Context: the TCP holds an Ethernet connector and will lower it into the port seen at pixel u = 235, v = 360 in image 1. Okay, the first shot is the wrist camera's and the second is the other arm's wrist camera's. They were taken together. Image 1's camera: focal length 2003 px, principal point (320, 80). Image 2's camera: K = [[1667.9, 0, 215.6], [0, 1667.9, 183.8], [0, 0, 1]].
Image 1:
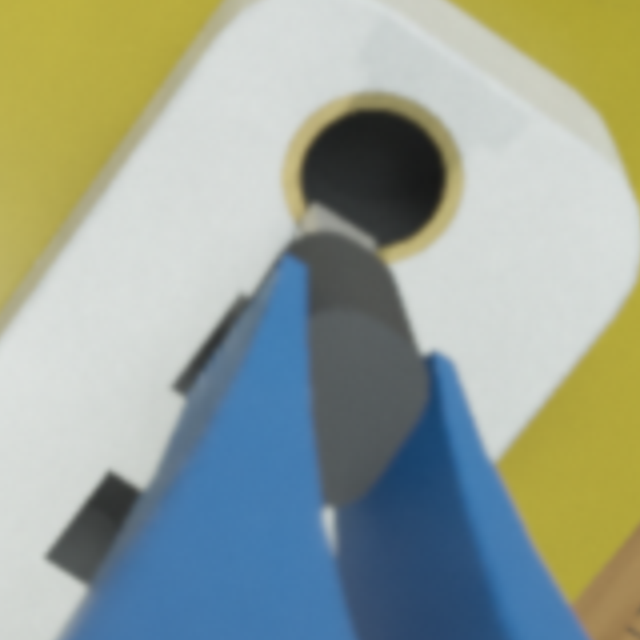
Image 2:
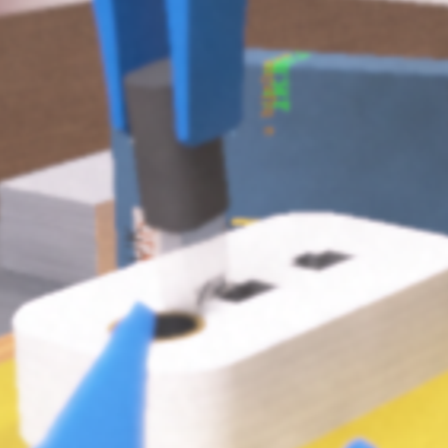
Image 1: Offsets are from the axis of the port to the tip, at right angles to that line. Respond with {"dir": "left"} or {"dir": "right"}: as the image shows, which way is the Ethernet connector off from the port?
{"dir": "right"}

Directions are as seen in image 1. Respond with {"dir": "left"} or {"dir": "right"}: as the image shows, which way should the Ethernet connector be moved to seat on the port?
{"dir": "left"}

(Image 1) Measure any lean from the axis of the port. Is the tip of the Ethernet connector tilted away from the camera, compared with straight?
Yes

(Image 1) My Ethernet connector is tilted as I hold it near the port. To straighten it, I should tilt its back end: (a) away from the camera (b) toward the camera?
a

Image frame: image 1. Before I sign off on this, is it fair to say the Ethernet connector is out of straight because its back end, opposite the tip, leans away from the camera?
No

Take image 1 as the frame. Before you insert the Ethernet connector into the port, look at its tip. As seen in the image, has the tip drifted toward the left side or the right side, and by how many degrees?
The left side, 3 degrees

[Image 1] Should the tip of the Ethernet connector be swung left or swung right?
It should be swung right.

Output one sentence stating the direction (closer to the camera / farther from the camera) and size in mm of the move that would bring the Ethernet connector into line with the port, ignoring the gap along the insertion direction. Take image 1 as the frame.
Move it 10.9 mm farther from the camera.

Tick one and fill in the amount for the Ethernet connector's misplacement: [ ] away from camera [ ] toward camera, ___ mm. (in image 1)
Toward camera, 10.9 mm
